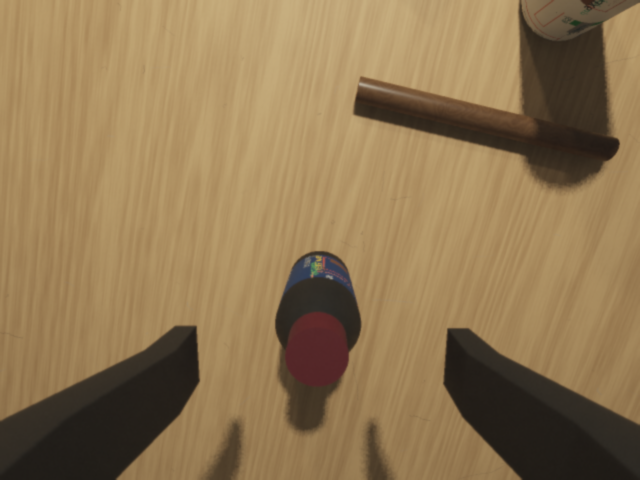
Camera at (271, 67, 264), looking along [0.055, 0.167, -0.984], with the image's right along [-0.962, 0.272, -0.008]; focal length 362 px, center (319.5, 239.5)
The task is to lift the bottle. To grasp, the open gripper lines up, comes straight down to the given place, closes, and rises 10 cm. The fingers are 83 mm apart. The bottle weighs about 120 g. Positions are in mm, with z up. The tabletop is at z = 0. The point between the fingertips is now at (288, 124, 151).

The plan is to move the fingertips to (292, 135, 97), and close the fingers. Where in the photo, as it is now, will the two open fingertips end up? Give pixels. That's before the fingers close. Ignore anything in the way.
(234, 323) and (404, 324)

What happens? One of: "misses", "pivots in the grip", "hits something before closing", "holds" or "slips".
holds
